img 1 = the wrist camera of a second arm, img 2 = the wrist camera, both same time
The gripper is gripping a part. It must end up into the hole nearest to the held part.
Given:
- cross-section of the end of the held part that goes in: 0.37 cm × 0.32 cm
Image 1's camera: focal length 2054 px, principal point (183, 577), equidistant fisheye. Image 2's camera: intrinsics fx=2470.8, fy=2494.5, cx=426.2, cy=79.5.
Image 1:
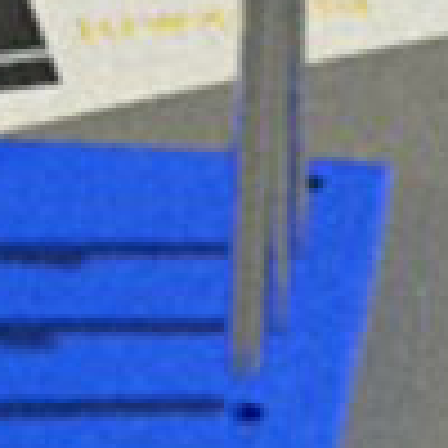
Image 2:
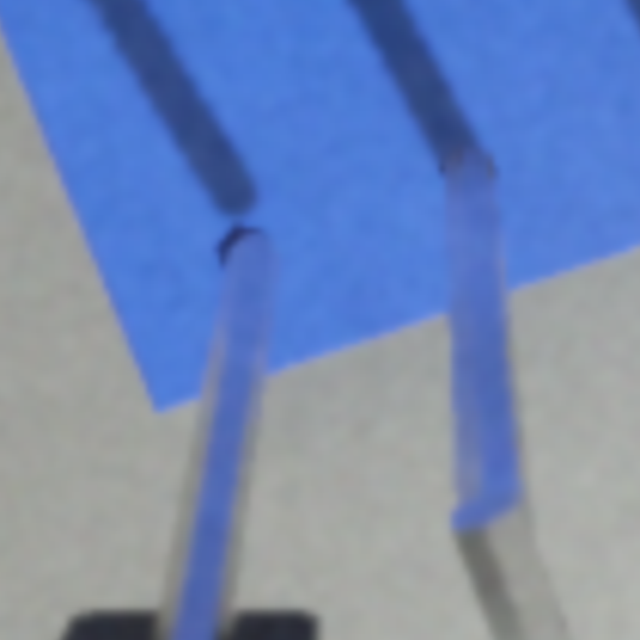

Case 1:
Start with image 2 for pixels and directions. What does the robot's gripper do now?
Tilt the part's back end 3° nearer to the camera, pivoting on its tip. Roll it 2° anticlockwise, as seen from its back end. Move the part 0.8 mm to the left and 1.4 mm further from the camera. Then guide it straight in.
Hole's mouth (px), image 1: (246, 412)
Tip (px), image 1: (241, 370)
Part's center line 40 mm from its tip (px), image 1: (256, 27)
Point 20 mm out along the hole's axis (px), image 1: (245, 250)
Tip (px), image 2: (255, 255)
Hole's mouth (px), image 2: (244, 252)
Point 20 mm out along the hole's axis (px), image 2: (223, 350)
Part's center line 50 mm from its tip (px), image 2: (196, 612)
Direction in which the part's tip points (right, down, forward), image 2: [-0.01, -0.28, 0.96]
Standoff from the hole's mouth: 4.3 mm
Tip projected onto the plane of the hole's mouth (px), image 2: (259, 236)
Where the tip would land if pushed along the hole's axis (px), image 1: (242, 404)

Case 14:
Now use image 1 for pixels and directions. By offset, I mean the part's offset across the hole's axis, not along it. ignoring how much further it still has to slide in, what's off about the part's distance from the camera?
it's too far
